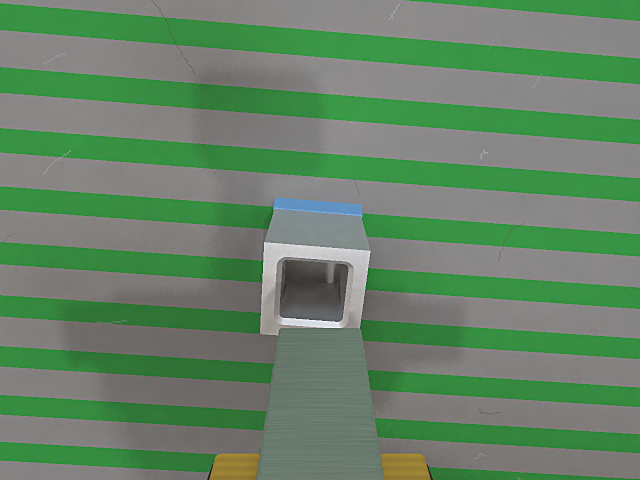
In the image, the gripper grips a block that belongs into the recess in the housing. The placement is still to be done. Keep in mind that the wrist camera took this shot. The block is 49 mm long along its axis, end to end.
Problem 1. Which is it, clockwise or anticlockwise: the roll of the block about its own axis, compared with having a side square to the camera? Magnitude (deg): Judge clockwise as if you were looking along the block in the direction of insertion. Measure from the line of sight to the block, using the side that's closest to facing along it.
0 degrees
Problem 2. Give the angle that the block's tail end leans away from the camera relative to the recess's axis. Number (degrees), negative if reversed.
0
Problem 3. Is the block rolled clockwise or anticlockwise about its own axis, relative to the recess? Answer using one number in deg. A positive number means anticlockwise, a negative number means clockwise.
5
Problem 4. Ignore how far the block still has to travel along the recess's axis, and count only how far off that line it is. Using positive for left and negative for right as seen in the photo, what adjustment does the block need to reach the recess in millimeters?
+2.0 mm
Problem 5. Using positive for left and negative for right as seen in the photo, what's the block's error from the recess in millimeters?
-2.0 mm
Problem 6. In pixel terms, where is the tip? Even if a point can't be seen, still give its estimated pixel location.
(319, 360)
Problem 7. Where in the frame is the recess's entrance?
(313, 293)
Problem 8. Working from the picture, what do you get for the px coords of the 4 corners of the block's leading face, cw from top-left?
(283, 329), (356, 329), (354, 389), (285, 389)
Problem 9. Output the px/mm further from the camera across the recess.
3.1
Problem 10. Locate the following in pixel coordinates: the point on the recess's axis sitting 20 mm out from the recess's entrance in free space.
(312, 331)
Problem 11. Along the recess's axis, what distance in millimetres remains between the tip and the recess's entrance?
32.3 mm
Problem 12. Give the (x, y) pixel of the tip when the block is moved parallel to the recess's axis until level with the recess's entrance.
(319, 293)
